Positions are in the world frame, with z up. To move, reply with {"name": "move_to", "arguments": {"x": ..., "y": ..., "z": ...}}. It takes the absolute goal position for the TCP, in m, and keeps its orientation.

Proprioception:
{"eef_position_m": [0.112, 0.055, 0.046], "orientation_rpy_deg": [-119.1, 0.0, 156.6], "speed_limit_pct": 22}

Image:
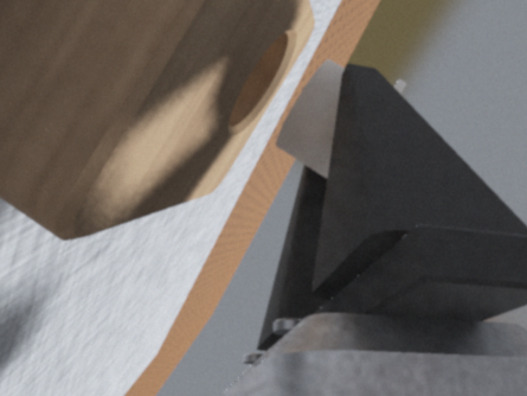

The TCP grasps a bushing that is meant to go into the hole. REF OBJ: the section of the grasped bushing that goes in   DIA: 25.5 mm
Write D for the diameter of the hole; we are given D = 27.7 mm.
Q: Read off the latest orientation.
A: [-119.1, 0.0, 156.6]
